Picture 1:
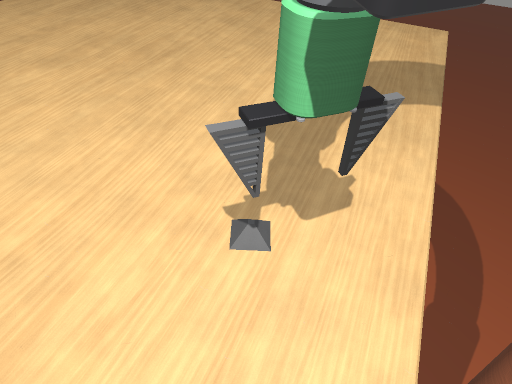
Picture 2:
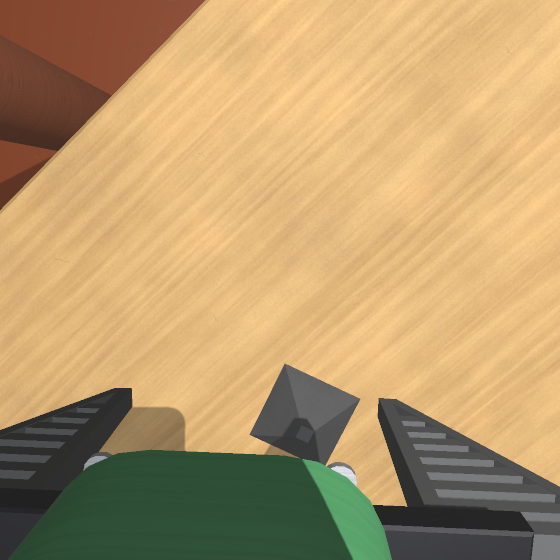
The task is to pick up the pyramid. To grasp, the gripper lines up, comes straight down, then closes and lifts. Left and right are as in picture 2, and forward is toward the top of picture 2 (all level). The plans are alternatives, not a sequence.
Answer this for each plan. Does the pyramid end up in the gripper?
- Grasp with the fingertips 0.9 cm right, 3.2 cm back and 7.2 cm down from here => No.
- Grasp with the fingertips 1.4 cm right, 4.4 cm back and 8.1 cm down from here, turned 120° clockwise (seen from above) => No.
